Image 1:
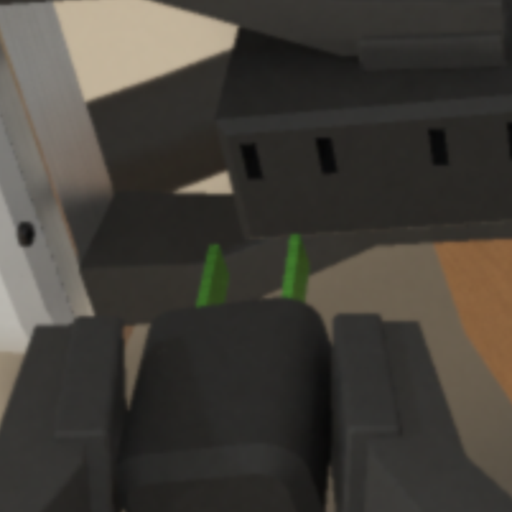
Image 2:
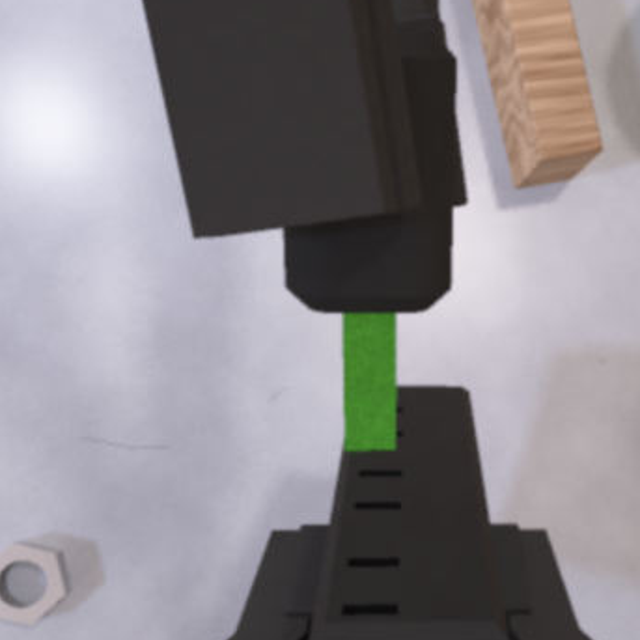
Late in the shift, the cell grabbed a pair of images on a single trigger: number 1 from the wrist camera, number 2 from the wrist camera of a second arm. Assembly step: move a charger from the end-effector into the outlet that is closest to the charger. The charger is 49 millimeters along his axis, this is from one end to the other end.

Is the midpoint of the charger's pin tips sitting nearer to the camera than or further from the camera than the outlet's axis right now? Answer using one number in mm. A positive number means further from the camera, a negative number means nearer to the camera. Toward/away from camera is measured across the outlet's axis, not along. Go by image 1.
+0.4
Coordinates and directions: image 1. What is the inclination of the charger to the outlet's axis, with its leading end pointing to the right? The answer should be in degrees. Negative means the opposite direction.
-1
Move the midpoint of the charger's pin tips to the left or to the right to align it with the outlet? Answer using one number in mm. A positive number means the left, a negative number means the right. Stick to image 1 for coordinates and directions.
-1.9
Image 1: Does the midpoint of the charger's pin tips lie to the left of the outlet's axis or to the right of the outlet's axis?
Left
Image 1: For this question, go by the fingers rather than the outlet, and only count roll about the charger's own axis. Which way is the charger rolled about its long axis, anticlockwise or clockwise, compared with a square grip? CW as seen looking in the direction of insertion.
Anticlockwise
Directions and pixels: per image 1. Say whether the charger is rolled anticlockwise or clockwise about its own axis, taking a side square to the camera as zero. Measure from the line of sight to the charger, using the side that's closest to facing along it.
Anticlockwise
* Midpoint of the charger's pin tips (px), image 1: (259, 253)
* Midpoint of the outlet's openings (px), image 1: (288, 158)
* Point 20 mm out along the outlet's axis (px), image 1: (275, 237)
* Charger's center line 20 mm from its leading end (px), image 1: (244, 348)
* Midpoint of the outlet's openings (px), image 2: (371, 584)
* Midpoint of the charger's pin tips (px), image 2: (368, 431)
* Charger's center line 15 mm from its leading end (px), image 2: (367, 320)
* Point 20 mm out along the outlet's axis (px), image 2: (370, 453)
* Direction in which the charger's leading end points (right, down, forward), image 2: [-0.04, 0.94, 0.34]
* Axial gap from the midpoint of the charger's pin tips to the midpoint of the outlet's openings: 23.9 mm
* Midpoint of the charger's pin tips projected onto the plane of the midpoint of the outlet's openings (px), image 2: (370, 592)
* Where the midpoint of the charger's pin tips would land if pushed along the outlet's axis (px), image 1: (277, 158)
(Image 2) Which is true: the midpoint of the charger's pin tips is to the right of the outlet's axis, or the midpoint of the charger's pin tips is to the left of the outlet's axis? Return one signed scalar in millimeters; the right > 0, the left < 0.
-0.3
